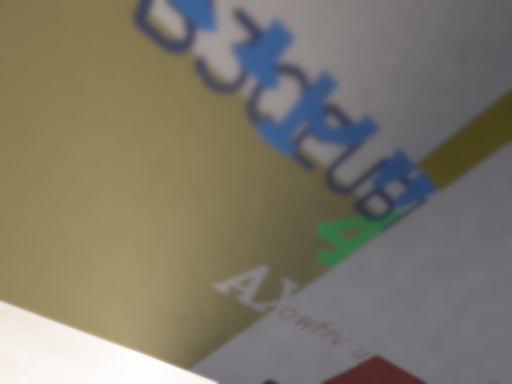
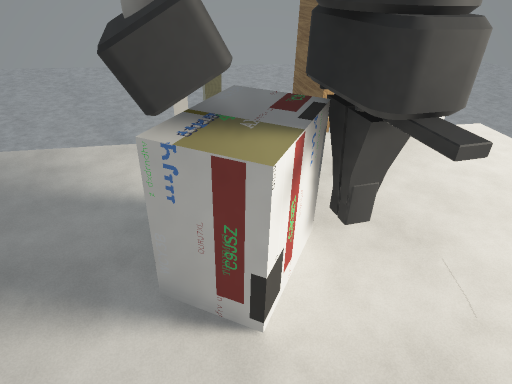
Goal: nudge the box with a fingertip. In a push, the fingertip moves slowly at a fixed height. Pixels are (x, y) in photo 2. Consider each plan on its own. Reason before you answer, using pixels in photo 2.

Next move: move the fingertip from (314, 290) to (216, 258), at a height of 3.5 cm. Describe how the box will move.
Center of mass: (246, 194)
Looking along the push, its line passes 4.1 cm left of the center of mass.
Pushing on the left turns it clockwise.
Answer: It slides, and turns clockwise by about 35° (seen from above).

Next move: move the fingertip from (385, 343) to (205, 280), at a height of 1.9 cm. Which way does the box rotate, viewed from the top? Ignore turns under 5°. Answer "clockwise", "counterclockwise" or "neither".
Center of mass: (246, 194)
Looking along the push, its line passes 4.1 cm left of the center of mass.
Pushing on the left turns it clockwise.
Answer: clockwise

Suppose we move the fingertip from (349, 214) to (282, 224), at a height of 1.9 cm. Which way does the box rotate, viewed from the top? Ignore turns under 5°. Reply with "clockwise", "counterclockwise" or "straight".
Center of mass: (246, 194)
Looking along the push, its line passes 0.1 cm left of the center of mass.
The fingertip meets that side 40° from head-on, so it slides along it, and the force ends up right of the center of mass.
That turns it counterclockwise.
Answer: counterclockwise
